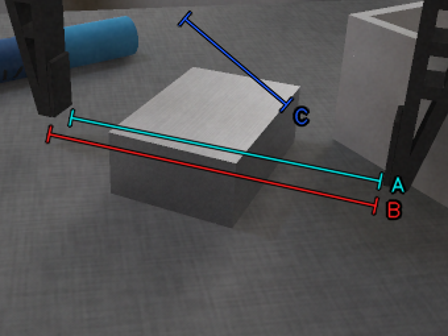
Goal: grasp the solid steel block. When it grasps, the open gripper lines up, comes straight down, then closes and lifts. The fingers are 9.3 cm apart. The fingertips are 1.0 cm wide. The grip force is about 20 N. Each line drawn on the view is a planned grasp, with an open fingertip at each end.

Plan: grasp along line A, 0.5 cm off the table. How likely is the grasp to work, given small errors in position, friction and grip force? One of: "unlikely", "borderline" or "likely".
likely
